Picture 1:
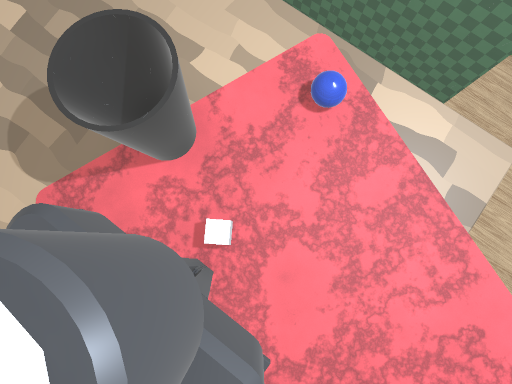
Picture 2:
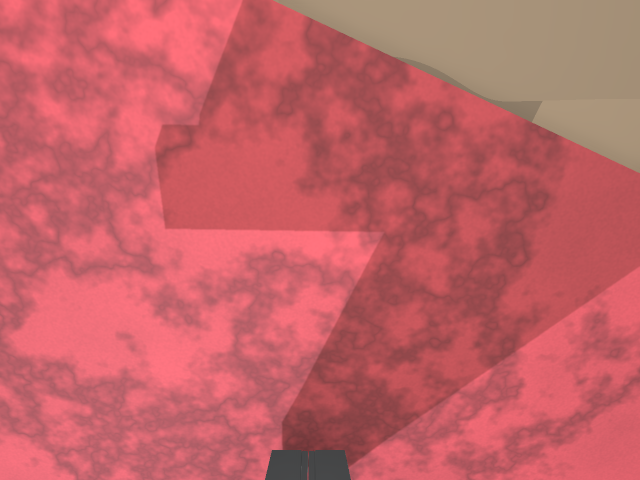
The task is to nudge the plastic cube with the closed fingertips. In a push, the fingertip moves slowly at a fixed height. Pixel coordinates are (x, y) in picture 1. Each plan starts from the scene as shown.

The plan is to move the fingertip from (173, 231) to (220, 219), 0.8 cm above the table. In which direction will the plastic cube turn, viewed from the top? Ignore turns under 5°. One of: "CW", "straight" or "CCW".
CW

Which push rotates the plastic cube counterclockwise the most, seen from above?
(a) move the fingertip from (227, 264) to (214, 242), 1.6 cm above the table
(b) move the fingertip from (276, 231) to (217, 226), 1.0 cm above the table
(b)

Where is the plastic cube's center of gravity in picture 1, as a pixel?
(218, 232)
